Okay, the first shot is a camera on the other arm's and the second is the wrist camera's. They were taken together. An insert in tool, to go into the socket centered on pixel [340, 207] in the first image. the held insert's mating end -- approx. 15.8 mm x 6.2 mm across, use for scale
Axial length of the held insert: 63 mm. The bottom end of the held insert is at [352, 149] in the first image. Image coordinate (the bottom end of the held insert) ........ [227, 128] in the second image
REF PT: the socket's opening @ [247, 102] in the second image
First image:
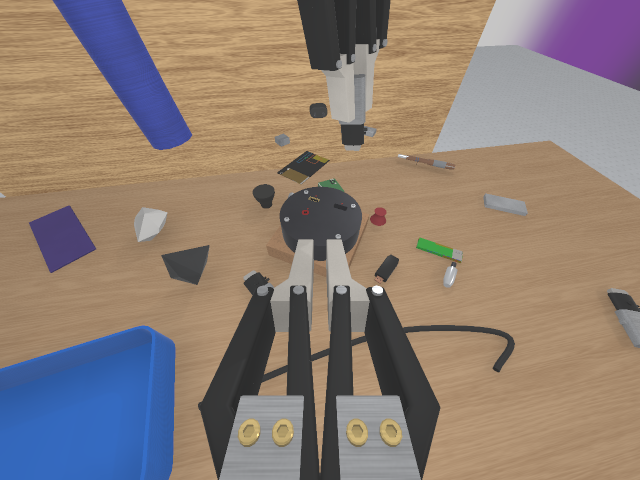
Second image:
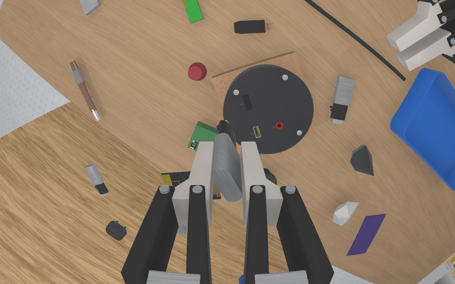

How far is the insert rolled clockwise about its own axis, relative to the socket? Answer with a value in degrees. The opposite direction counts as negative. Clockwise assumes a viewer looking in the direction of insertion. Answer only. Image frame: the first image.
-5
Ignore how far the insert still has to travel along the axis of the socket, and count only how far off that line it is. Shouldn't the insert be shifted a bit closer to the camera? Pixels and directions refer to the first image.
Yes
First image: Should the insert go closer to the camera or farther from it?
Closer
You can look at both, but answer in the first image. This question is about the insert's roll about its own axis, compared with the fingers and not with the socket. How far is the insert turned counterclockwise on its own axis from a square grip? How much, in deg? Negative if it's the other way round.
24
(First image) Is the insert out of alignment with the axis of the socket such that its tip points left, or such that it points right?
Right
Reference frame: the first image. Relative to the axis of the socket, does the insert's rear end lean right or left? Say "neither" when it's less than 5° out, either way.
Left
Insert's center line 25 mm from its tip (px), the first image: [352, 124]
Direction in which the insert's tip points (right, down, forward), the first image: [0.14, 0.65, 0.74]
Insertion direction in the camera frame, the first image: [-0.01, 0.62, 0.78]
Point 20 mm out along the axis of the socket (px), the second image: [247, 107]
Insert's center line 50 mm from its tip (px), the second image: [227, 171]
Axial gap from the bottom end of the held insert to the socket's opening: 67.2 mm
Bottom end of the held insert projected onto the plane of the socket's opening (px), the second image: [231, 105]
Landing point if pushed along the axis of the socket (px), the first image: [346, 199]
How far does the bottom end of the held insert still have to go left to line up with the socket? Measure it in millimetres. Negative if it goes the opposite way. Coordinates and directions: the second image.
-16.2
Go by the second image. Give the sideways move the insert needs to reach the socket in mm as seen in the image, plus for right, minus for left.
+16.2 mm
